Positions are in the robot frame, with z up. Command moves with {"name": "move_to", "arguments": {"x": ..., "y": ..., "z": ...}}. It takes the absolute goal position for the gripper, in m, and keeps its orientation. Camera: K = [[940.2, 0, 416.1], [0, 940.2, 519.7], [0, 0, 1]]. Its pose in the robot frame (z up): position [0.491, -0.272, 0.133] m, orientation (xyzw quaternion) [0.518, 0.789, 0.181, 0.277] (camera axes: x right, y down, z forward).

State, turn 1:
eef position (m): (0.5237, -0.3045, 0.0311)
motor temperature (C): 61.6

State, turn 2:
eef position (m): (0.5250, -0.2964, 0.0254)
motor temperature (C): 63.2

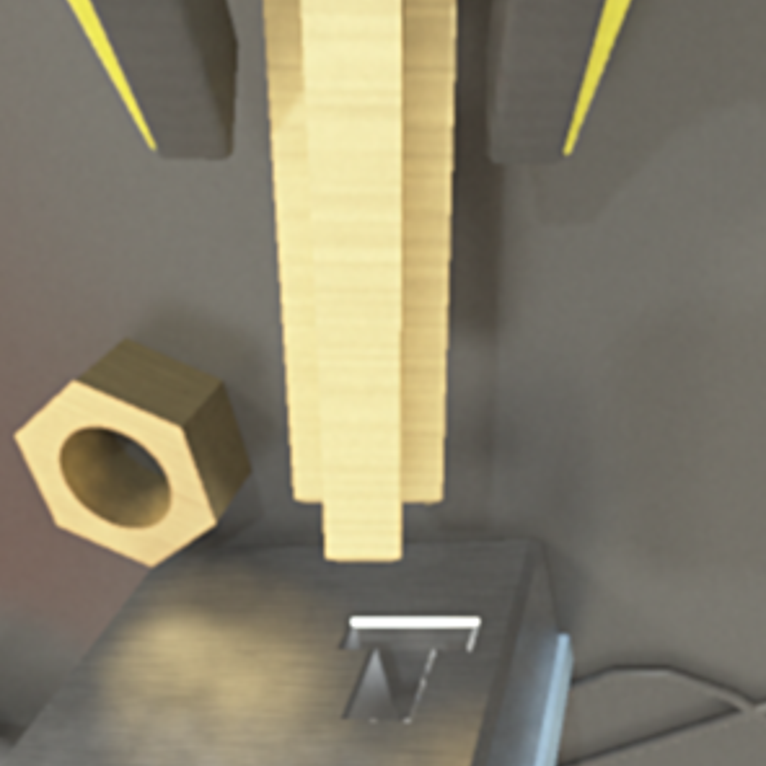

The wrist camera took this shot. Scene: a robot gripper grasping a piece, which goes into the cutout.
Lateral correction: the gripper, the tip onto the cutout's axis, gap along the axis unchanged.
{"name": "move_to", "arguments": {"x": 0.5263, "y": -0.2985, "z": 0.0251}}
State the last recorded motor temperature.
63.2 C
